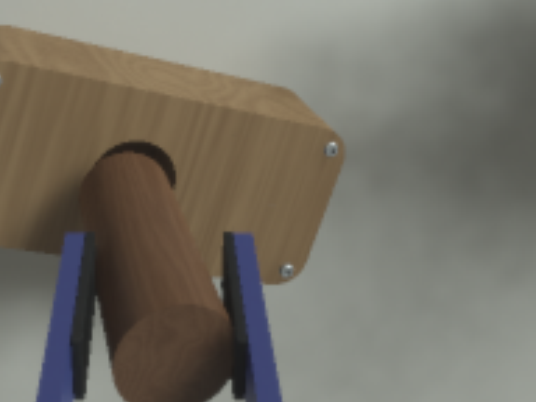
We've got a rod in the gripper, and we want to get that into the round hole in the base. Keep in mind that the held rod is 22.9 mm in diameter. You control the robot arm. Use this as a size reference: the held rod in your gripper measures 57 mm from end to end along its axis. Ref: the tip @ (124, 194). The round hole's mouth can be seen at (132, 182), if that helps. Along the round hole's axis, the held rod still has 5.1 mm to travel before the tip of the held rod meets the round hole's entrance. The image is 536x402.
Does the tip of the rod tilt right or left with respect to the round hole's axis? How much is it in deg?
0 degrees

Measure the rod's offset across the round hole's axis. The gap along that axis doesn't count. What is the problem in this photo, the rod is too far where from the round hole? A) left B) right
A

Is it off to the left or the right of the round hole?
left

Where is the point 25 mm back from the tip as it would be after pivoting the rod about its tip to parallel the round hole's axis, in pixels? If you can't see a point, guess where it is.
(143, 253)

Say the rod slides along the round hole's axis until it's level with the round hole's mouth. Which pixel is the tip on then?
(120, 184)
